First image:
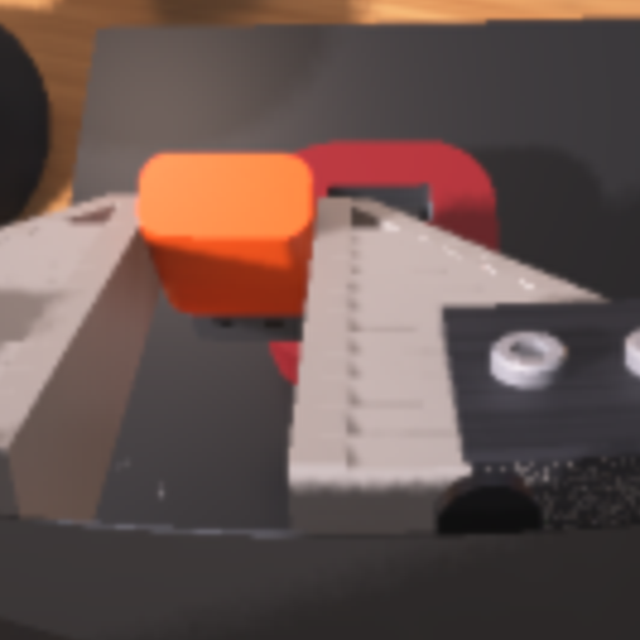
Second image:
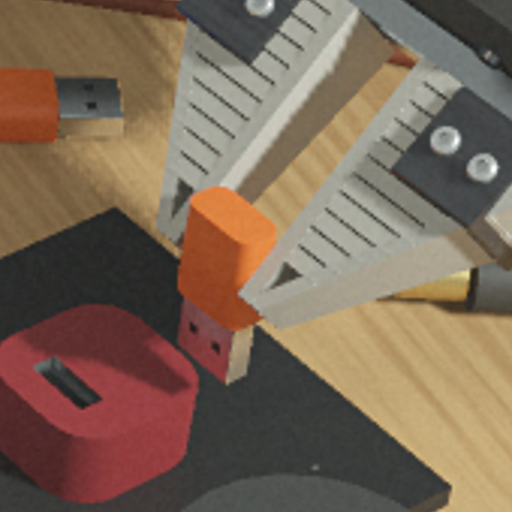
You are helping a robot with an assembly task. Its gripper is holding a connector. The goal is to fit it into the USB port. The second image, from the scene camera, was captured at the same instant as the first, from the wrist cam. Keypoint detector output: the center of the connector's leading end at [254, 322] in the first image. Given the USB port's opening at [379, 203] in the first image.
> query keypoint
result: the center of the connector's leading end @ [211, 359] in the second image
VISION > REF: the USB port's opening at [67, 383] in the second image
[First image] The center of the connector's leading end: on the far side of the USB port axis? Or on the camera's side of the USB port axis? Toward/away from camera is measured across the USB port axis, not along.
camera's side
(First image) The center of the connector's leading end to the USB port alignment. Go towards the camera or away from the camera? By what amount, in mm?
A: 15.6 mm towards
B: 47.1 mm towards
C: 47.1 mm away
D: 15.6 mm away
D
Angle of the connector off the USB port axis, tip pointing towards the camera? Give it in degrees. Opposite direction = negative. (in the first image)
1
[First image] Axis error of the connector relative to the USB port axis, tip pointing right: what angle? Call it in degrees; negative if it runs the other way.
-1
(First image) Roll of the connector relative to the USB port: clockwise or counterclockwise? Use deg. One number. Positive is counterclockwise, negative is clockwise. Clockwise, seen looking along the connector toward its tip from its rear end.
-1
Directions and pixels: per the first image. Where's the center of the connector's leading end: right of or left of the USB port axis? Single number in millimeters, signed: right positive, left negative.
-15.7
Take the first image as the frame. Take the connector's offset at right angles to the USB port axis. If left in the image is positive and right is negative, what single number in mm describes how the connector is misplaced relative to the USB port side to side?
+15.7 mm
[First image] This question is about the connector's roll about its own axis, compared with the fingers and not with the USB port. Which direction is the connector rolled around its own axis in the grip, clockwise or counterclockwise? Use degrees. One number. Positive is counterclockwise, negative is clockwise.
0
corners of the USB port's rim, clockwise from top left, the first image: [327, 185], [430, 183], [432, 220], [327, 222]
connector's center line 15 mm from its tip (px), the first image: [240, 266]
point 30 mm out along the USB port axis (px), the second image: [90, 239]
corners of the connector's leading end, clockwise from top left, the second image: [175, 344], [197, 334], [247, 375], [225, 385]
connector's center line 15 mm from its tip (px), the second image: [222, 287]
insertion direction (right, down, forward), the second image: [-0.05, 0.74, 0.66]
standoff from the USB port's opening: 6.8 mm
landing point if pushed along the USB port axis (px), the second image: [205, 391]
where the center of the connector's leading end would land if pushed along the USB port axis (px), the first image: [260, 343]
